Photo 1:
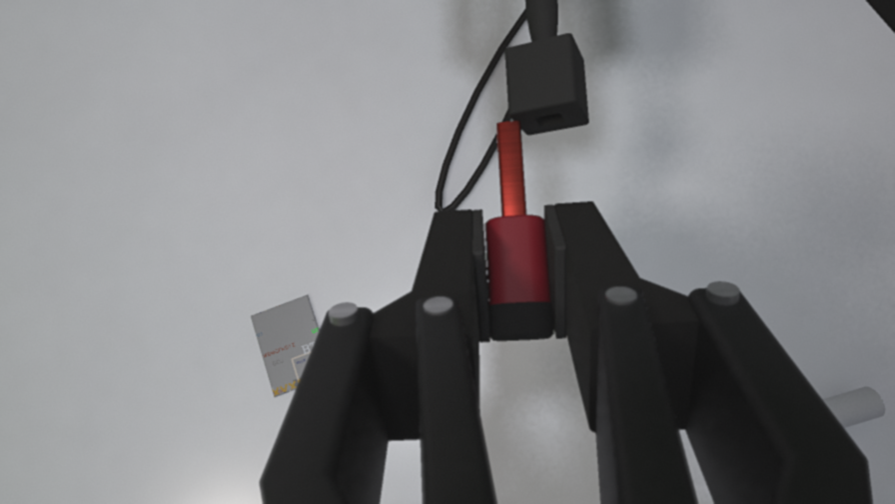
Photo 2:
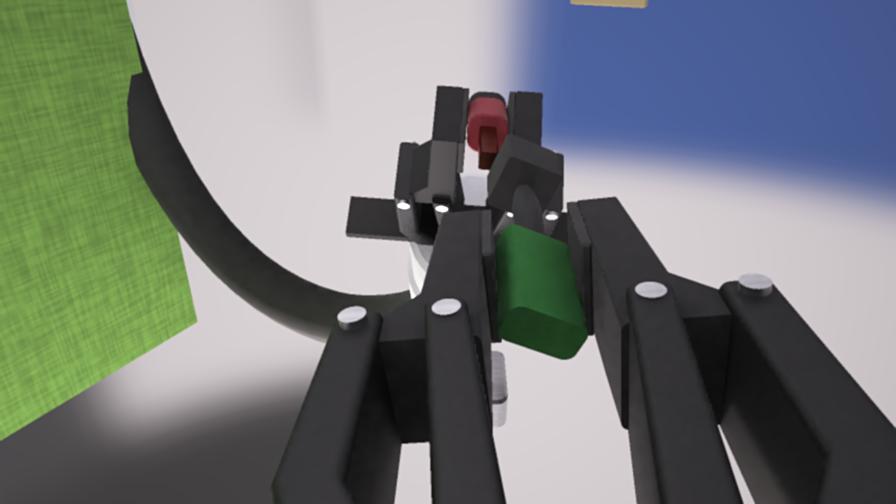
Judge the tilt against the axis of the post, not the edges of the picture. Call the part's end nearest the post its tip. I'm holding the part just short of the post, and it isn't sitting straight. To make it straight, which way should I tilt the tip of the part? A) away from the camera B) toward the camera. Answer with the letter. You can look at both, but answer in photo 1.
B

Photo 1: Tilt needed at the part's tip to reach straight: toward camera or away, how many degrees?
Toward, 2°

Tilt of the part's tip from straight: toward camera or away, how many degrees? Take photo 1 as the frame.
Away, 2°

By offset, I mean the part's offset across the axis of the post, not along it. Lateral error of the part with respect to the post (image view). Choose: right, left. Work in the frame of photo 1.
Right

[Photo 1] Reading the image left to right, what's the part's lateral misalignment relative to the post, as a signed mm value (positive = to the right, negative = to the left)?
+9.6 mm

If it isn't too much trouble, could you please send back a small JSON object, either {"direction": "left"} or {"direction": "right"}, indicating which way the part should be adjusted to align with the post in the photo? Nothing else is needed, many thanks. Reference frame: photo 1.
{"direction": "left"}
